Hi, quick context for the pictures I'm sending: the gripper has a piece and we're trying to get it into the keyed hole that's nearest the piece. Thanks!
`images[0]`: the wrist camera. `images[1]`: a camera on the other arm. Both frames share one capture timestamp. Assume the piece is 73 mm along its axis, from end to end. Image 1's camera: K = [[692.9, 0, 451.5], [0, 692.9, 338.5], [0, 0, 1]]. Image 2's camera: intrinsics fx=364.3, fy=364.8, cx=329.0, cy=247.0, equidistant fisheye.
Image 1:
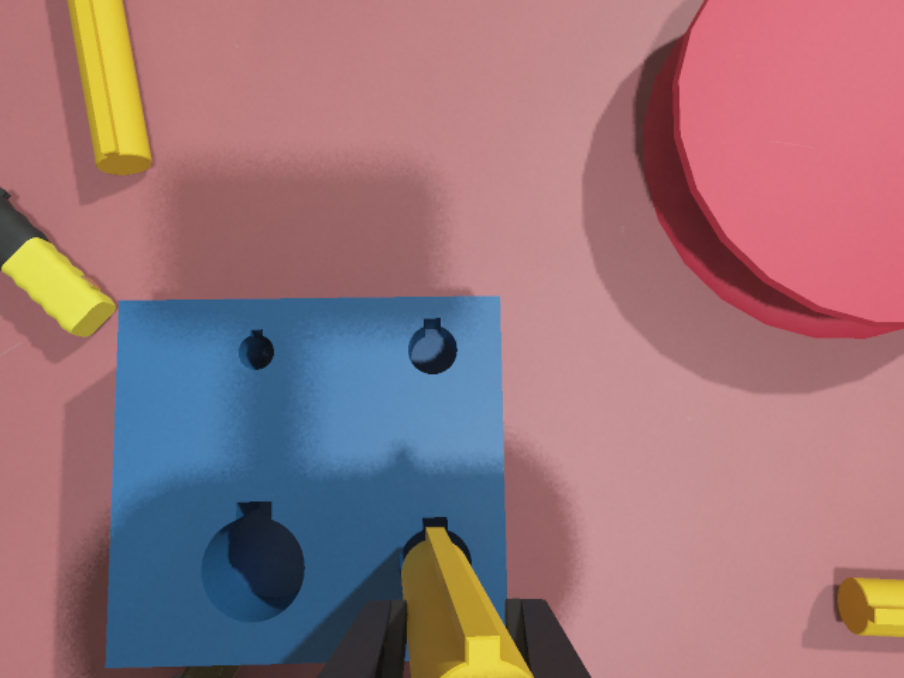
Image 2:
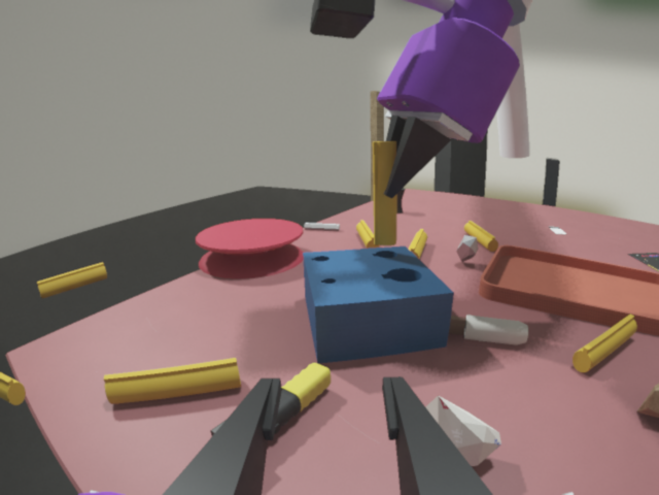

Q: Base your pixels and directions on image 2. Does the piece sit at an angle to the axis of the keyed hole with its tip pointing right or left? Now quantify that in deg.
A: right, 1 deg

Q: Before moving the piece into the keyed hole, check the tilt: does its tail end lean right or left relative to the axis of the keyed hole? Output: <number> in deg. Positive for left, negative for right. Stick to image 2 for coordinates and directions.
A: 1

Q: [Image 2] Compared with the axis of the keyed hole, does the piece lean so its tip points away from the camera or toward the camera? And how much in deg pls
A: toward, 4 deg

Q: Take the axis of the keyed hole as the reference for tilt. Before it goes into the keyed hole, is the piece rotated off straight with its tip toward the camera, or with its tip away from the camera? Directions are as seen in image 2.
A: It's rotated with its tip toward the camera.
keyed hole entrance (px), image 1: [435, 565]
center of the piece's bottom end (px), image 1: [435, 573]
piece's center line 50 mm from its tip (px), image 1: [461, 655]
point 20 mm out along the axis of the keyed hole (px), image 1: [435, 587]
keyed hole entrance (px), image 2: [386, 254]
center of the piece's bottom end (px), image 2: [386, 243]
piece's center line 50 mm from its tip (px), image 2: [386, 174]
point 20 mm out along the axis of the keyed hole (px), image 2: [387, 227]
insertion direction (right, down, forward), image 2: [0.02, 0.95, 0.32]
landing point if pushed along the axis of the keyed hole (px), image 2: [386, 254]
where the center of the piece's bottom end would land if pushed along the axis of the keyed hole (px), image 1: [435, 565]
